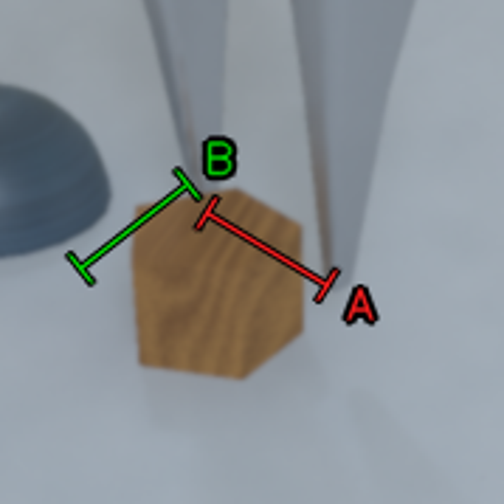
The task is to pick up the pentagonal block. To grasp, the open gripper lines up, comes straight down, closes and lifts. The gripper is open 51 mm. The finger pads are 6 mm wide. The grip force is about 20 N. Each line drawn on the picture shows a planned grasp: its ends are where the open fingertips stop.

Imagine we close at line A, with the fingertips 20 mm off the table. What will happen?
It's held firmly, and lifts cleanly.
